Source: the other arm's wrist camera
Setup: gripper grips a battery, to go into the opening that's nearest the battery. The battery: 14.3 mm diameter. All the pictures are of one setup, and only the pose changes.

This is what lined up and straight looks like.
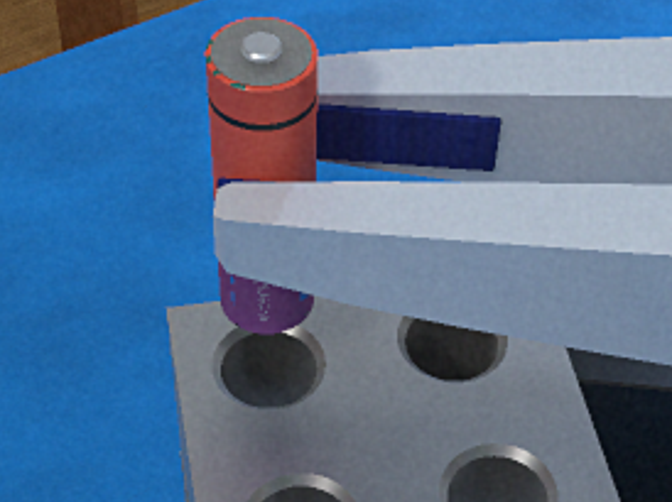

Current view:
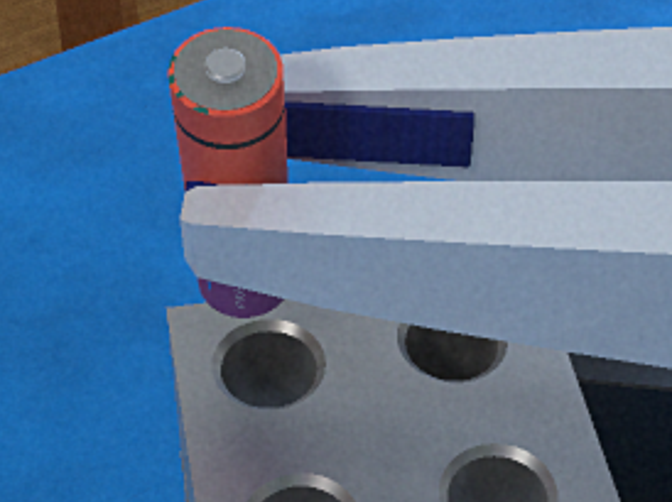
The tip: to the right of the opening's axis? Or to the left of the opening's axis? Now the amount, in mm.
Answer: left, 3.2 mm
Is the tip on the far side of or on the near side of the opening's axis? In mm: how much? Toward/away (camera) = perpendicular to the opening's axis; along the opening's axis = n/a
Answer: far side, 2.5 mm
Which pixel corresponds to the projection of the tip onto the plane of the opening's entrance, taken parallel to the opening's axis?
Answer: (248, 352)
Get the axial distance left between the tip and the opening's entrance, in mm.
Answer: 18.5 mm

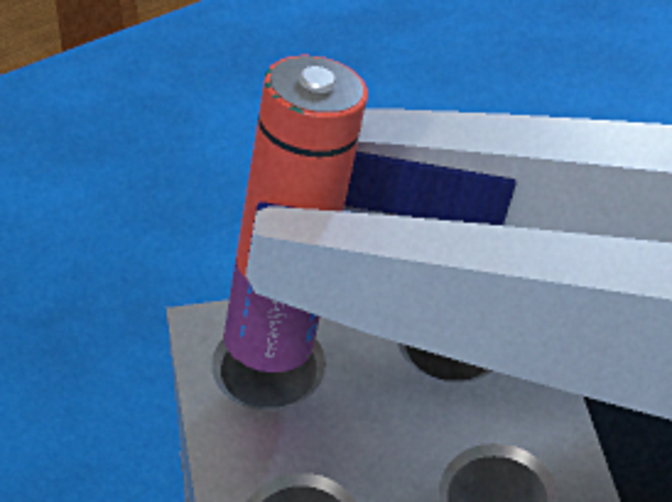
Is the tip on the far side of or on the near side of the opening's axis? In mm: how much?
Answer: far side, 0.2 mm
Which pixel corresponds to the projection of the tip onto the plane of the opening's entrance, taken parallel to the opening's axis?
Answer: (268, 362)
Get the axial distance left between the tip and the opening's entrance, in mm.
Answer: 5.7 mm

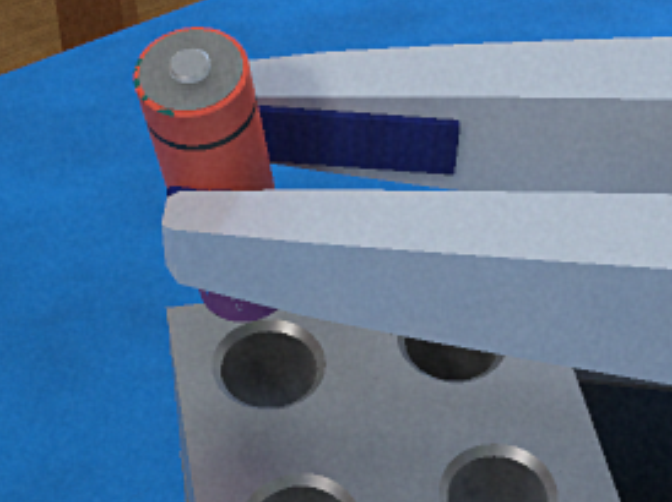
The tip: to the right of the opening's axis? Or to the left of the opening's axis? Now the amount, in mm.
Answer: left, 3.1 mm
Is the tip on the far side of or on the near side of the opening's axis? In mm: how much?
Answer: far side, 0.5 mm
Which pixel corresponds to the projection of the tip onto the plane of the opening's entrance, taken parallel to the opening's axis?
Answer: (249, 362)
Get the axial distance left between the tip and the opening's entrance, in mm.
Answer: 20.0 mm

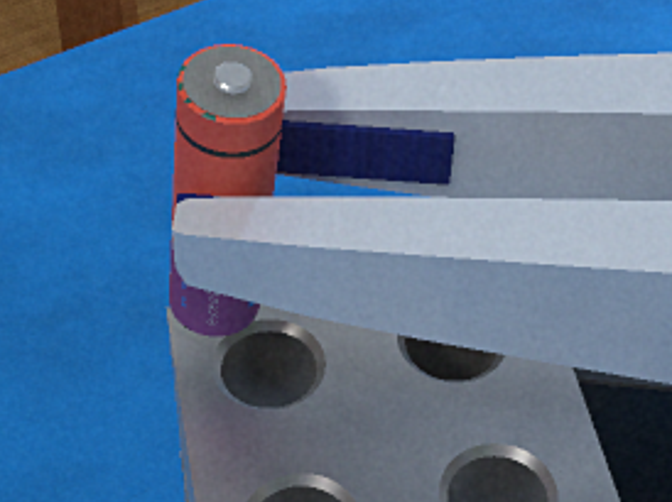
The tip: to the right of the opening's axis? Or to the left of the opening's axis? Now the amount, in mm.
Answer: left, 8.1 mm
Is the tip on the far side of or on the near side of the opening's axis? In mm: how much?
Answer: far side, 5.3 mm
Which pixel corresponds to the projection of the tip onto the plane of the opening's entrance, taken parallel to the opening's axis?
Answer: (217, 340)
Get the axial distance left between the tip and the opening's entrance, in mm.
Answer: 10.3 mm

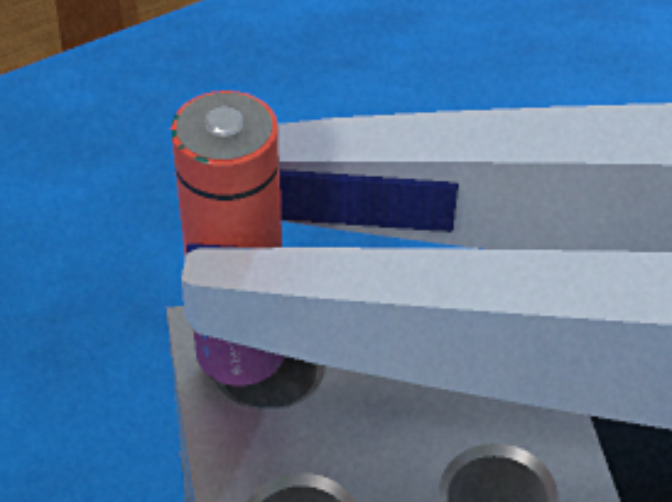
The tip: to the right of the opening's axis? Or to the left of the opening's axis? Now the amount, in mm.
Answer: left, 4.4 mm
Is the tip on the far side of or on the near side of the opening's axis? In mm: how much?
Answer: far side, 0.6 mm
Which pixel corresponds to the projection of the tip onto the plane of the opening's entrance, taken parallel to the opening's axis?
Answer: (241, 361)
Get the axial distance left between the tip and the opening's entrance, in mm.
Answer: 2.9 mm

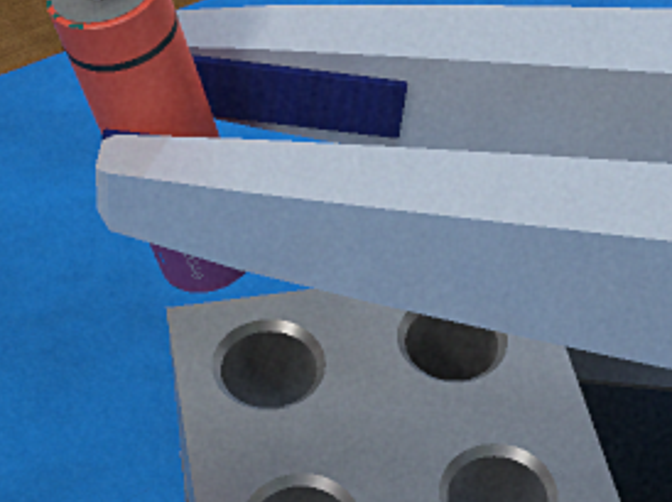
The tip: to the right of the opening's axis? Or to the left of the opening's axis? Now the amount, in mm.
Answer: left, 8.2 mm
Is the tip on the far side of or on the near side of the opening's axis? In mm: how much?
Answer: near side, 2.4 mm
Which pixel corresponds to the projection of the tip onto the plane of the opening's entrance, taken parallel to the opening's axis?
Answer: (217, 378)
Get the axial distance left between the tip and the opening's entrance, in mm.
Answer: 29.9 mm

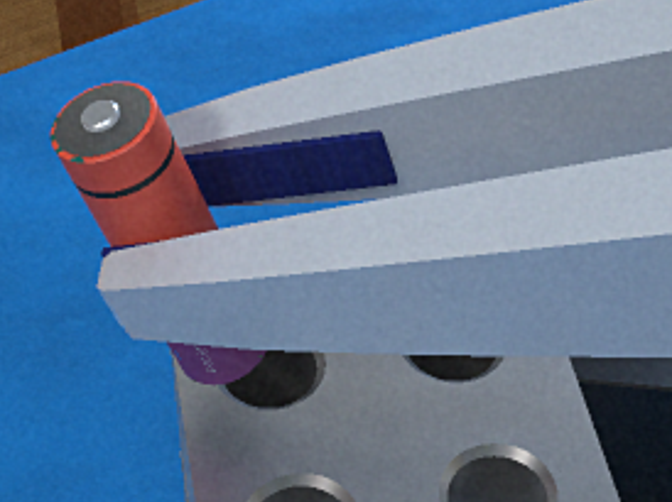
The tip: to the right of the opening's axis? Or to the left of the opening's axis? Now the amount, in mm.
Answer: left, 6.8 mm
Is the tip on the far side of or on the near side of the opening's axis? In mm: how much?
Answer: near side, 5.4 mm
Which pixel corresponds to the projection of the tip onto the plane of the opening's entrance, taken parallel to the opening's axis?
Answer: (227, 392)
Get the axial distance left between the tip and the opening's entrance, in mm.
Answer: 11.8 mm
